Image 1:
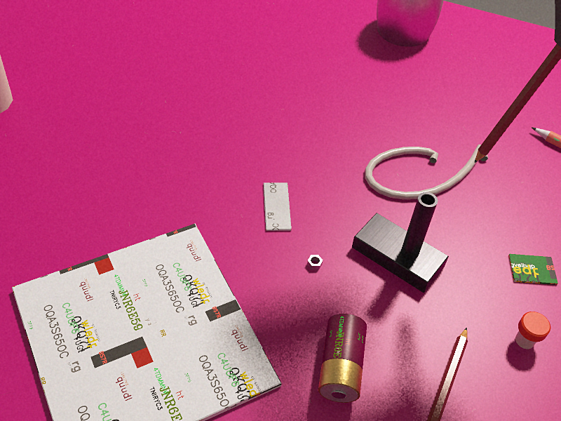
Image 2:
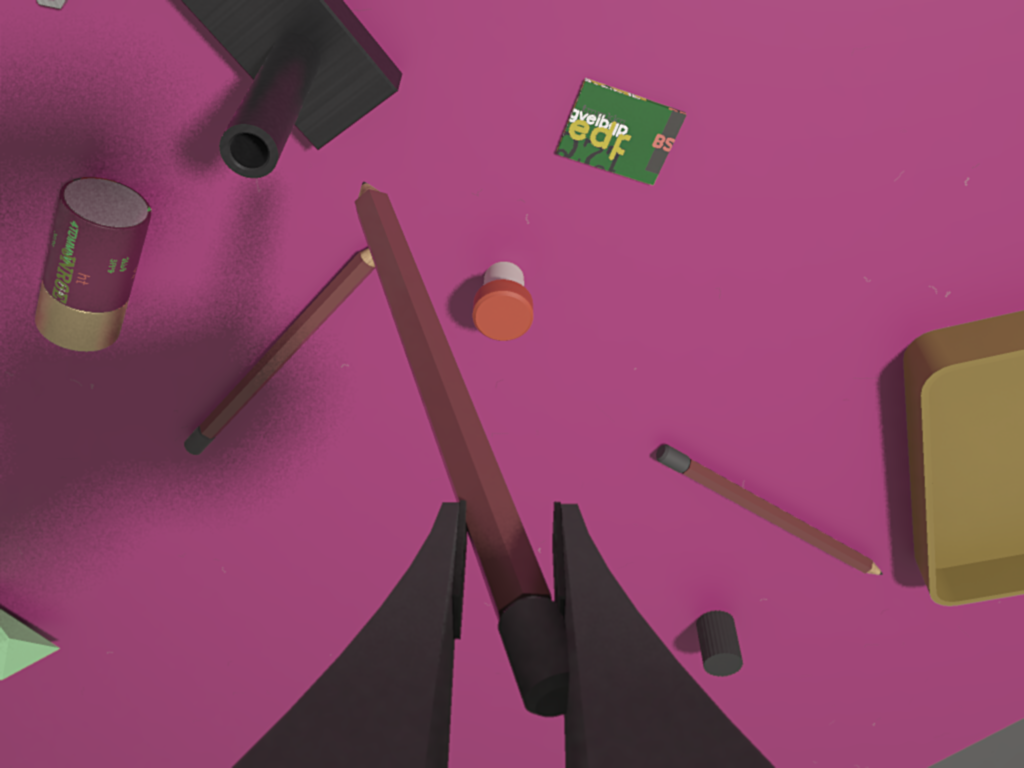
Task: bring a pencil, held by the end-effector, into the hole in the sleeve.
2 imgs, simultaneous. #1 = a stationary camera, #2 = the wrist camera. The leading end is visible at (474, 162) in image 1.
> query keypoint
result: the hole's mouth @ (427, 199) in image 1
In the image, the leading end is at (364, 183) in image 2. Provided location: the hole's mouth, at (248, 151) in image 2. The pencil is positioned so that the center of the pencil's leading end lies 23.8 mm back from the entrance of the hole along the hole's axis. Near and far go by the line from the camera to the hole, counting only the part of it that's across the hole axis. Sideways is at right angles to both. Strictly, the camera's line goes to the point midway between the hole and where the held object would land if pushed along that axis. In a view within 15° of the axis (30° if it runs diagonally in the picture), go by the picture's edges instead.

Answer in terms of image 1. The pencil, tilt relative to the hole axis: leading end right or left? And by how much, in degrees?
left, 14°

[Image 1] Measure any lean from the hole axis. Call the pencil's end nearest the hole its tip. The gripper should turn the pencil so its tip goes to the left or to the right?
So the tip goes to the right.

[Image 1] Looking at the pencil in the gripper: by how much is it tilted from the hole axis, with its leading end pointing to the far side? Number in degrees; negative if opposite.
-10

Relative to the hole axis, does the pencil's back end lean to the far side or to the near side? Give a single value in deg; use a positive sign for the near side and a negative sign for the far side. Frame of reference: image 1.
-10

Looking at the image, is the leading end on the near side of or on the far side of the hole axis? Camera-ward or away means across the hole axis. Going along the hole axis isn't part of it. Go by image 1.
far side

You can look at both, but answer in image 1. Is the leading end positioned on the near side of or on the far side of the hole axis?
far side

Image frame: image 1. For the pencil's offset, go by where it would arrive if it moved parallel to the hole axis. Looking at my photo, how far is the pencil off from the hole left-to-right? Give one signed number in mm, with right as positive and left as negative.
+20 mm

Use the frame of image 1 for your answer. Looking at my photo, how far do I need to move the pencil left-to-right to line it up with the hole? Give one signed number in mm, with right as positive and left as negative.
-20 mm
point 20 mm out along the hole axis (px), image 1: (434, 178)
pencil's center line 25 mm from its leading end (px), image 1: (496, 133)
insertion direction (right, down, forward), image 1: [-0.06, 0.64, 0.77]
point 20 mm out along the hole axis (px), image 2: (227, 194)
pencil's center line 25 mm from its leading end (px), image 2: (387, 245)
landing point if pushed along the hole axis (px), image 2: (377, 133)
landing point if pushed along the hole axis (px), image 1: (465, 187)
